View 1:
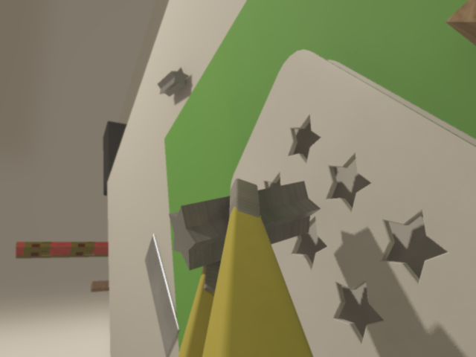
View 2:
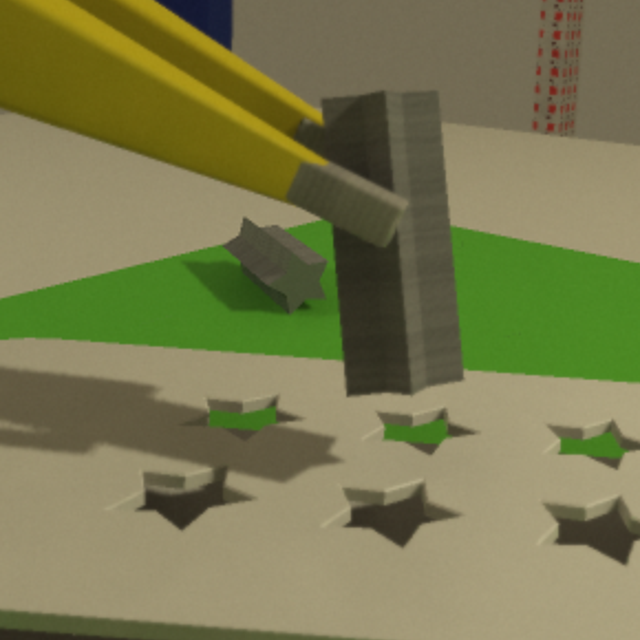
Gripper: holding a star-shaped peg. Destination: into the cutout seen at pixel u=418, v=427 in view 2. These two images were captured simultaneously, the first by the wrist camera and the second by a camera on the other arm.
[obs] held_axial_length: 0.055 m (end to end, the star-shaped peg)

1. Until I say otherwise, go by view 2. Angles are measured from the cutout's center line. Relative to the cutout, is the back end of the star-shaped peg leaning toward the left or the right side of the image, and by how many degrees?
Toward the left side, 8 degrees
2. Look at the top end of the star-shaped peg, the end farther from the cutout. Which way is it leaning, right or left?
Left
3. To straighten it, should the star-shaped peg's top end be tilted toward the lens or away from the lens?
Toward the lens, 12 degrees.
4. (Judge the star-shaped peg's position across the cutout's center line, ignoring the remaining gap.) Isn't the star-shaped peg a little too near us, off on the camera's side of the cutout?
Yes
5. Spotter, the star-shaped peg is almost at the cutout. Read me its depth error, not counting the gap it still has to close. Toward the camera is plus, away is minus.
+21.9 mm
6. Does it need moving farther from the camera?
Yes.
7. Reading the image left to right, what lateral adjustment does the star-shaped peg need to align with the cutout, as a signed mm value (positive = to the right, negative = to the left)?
+3.4 mm
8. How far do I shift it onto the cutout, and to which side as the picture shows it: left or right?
3.4 mm to the right
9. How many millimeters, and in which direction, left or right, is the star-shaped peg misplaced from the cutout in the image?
3.4 mm, left
